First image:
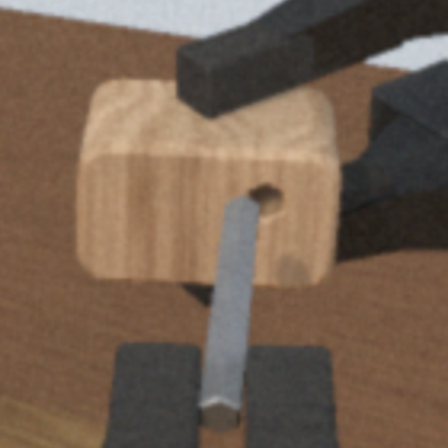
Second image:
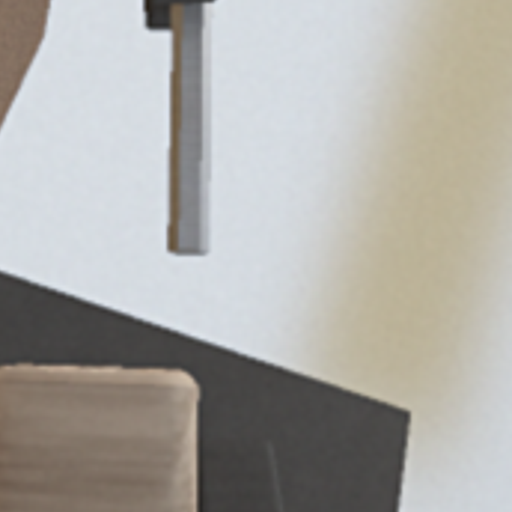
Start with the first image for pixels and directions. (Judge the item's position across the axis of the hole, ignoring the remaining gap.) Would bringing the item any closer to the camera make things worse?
Yes
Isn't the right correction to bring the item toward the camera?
No
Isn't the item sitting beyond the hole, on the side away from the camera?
No
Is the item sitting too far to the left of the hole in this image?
Yes
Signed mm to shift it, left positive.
-2.6 mm
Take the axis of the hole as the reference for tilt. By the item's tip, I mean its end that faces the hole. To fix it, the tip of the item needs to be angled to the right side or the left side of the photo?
It needs to be angled to the left side.
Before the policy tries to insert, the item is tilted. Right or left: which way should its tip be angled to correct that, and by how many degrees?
Left, 3 degrees
